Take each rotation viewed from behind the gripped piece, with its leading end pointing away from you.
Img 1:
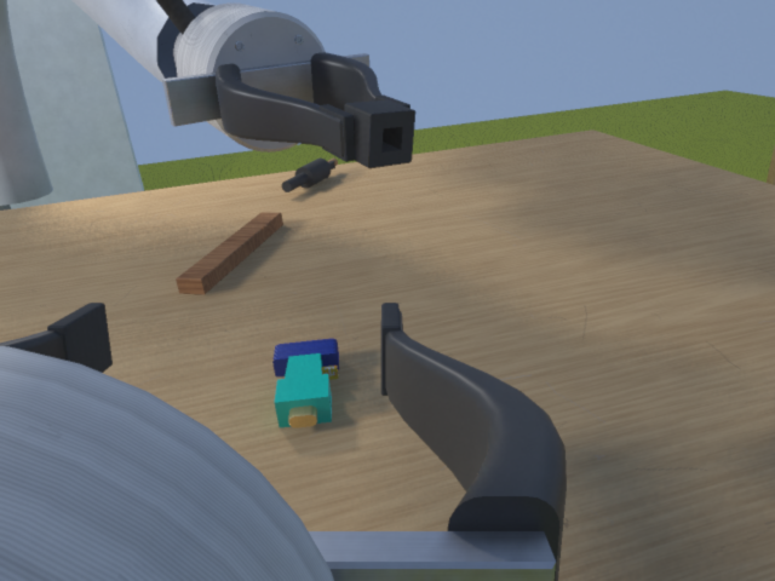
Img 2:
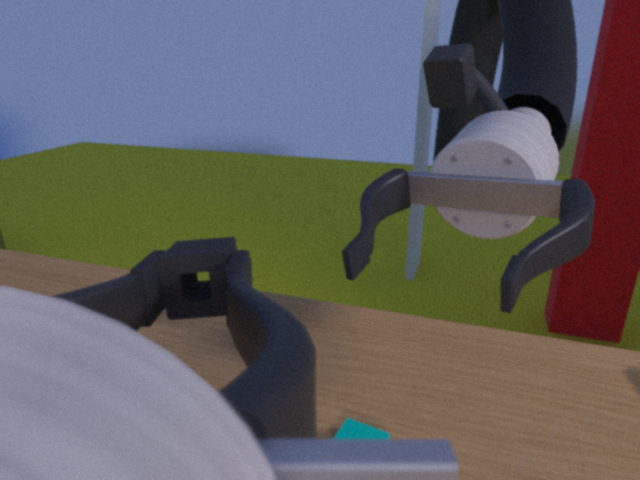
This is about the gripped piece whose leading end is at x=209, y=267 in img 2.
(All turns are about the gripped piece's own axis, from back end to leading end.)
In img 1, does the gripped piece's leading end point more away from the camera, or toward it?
Toward
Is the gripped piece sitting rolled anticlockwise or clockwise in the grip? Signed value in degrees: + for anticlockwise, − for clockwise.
5
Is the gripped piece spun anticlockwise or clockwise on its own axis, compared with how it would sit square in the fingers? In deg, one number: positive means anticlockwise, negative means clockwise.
5
